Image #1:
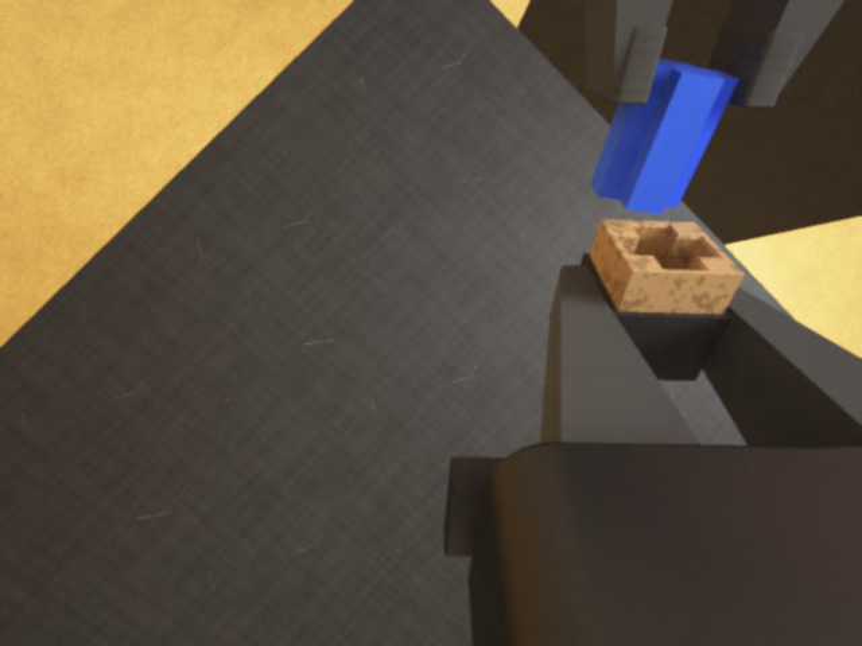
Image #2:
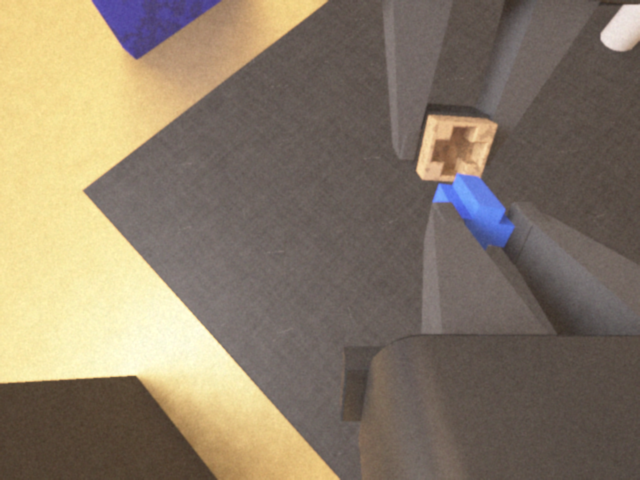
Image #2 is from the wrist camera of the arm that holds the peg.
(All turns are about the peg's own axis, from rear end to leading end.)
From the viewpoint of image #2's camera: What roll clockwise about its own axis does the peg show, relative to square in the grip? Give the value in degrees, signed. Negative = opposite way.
7
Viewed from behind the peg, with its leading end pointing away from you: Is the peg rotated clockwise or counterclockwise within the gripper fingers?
clockwise
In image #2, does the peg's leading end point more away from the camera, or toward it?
away
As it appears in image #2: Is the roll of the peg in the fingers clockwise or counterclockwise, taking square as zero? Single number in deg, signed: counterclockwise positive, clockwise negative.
-7
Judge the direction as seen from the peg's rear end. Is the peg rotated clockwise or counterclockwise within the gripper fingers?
clockwise
